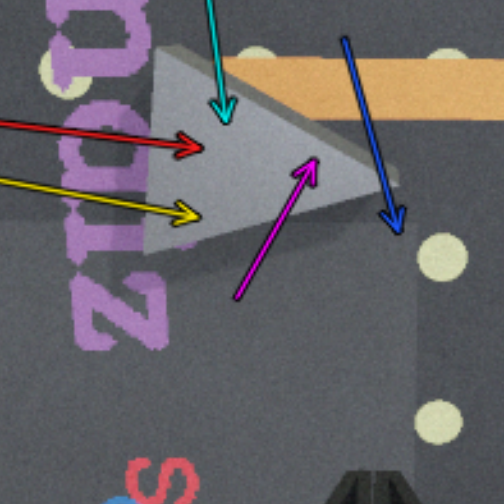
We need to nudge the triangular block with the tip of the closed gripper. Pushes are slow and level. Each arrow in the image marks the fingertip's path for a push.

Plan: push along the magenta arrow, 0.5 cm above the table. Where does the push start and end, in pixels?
From [236, 298] to [313, 161]

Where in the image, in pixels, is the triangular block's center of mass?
[241, 157]

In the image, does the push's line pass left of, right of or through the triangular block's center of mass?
Right of it

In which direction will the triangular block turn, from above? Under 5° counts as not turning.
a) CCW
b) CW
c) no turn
a
